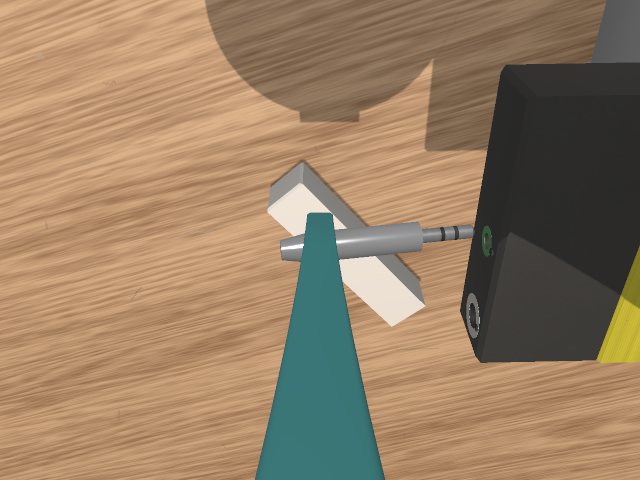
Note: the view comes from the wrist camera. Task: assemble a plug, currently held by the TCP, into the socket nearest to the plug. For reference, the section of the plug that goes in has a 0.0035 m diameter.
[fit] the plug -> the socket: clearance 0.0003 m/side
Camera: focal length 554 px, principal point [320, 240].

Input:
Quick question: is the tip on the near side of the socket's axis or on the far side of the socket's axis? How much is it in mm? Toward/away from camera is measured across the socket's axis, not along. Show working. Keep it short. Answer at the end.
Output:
Tip at [472, 231], socket at [486, 241]
Gap along the axis ≈ 3.7 mm
Pushed straight in, it lands at [487, 230]
Its miss has a component of 0.6 px to the near side
Scale that way ≈ 1.23 px/mm
Offset = 0.6 / 1.23 = 0.5 mm
Answer: Near side, 0.5 mm
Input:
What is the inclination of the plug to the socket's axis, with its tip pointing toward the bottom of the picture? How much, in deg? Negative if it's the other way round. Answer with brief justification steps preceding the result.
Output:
Tip at [472, 231]
30 mm back along its center line: [355, 242]
If it were straight, that would be at [353, 233]
The difference has a component of 9.5 px toward the bottom of the picture
At about 4.01 px/mm, that's 9.5 / 4.01 = 2.4 mm
Its rear end leans asin(2.4 / 30) = 5° that way, so its tip points toward the top of the picture
Answer: -5
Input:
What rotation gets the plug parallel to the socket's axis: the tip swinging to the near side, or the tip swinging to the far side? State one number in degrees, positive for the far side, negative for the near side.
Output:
-6
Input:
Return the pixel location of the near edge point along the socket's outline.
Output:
[489, 241]
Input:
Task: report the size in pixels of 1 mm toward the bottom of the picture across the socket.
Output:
3.9
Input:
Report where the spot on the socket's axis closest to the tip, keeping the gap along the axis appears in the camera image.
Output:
[472, 241]
